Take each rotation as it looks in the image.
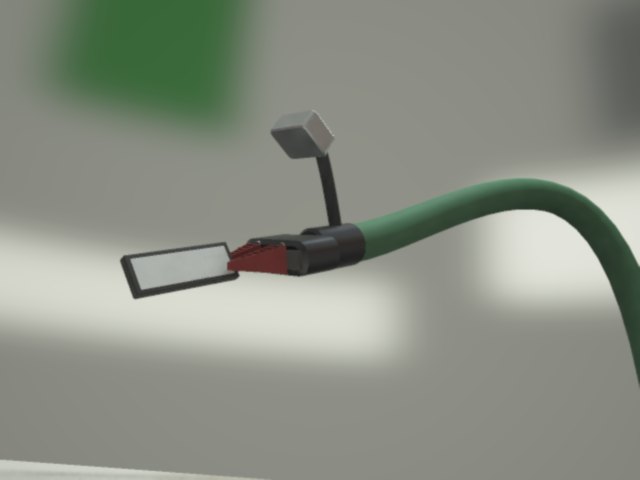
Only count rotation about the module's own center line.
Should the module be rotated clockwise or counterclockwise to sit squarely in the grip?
Clockwise

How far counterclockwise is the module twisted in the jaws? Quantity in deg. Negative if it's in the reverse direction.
30
